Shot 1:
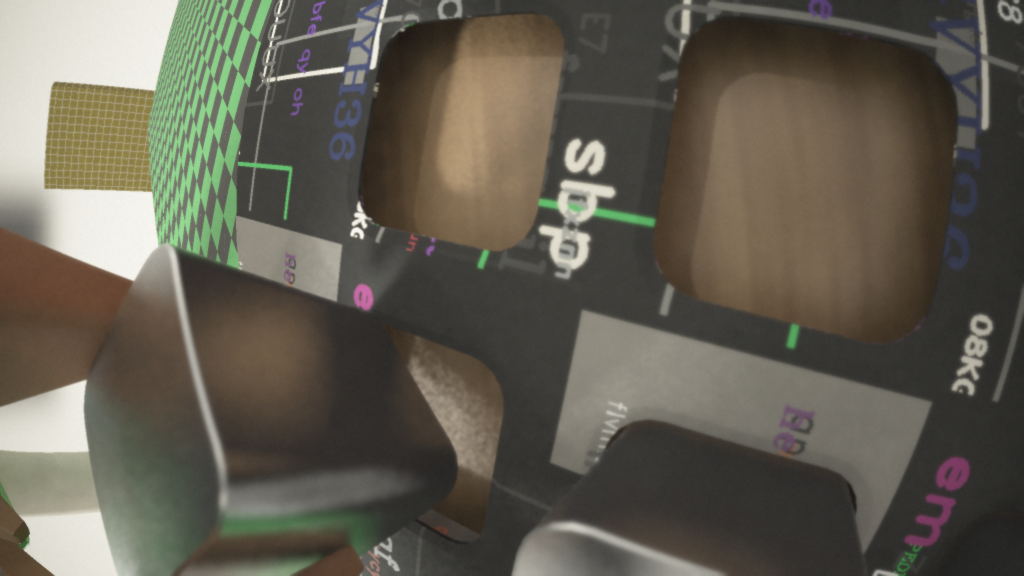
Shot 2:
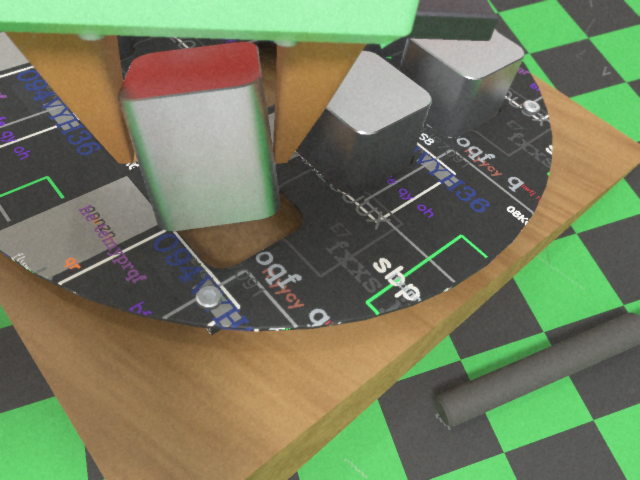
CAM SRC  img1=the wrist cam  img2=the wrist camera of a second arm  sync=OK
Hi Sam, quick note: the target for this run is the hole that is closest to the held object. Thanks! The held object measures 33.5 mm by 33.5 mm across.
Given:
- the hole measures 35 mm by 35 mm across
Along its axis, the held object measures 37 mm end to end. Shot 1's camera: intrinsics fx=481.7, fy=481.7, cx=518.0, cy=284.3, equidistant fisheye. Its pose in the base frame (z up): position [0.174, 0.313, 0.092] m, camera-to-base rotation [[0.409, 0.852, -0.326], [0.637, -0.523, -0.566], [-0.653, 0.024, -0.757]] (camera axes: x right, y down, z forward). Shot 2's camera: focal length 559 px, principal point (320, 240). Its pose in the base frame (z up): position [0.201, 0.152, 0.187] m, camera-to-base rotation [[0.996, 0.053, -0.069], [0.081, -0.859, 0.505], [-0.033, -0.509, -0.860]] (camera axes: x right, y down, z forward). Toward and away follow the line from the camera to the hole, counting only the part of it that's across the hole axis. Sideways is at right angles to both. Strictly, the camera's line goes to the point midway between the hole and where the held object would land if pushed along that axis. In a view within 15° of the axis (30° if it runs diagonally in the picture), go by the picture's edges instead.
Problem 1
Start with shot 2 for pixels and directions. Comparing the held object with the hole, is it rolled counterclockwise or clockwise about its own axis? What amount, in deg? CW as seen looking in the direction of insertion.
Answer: Clockwise, 34°
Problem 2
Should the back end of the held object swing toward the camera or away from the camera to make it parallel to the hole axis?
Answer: Toward
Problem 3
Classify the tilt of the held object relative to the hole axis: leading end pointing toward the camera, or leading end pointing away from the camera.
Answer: Toward
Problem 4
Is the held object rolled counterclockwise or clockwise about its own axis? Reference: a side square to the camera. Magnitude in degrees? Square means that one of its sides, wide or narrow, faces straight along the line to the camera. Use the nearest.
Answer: Clockwise, 7°
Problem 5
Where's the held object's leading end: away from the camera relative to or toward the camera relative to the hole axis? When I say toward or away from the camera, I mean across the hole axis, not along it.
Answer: Toward
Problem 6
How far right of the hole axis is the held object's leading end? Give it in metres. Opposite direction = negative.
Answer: -0.0033
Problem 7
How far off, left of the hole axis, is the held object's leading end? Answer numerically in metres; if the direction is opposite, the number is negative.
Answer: 0.0033
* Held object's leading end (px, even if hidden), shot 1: (346, 441)
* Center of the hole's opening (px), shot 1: (402, 434)
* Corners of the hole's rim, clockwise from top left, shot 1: (340, 308), (507, 371), (475, 559), (334, 473)
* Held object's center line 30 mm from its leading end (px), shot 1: (179, 436)
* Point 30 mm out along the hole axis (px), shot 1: (250, 499)
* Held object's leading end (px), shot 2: (220, 193)
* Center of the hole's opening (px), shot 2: (231, 208)
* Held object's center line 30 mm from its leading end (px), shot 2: (198, 93)
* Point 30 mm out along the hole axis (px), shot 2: (232, 132)
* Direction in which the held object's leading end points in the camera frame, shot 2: [0.08, 0.80, 0.60]
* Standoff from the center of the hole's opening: 0.0090 m
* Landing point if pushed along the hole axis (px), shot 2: (220, 214)
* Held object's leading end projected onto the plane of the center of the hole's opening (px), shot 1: (385, 425)
